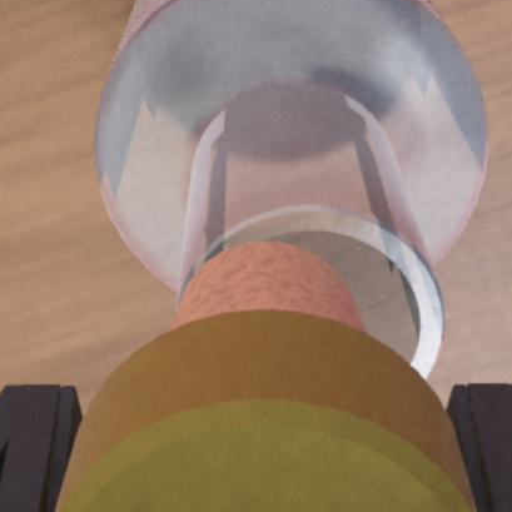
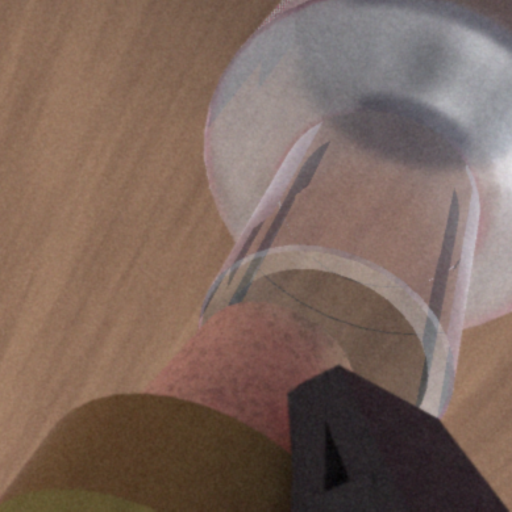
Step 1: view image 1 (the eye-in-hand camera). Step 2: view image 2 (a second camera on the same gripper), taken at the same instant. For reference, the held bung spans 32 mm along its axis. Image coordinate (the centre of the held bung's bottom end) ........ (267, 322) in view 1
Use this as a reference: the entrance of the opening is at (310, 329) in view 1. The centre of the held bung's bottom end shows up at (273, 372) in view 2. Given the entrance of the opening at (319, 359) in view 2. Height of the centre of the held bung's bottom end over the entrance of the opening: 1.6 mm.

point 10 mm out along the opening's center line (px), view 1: (317, 398)
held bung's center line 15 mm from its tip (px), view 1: (266, 428)
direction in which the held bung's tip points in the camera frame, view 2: [0.37, -0.38, 0.84]
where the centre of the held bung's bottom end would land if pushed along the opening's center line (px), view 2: (277, 362)
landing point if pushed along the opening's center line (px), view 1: (266, 312)
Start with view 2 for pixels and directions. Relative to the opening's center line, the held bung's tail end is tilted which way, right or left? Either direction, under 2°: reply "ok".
left
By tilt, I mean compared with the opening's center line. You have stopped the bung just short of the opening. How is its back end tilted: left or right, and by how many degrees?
Left, 2°
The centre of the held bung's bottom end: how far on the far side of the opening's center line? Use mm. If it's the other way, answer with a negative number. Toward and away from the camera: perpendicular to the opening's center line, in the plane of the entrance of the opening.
2.5
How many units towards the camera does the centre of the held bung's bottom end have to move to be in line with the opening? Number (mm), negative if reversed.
2.5
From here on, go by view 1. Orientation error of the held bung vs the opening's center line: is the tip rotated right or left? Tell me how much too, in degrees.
1° right
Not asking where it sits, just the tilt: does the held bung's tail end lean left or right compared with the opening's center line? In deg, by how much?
1° left
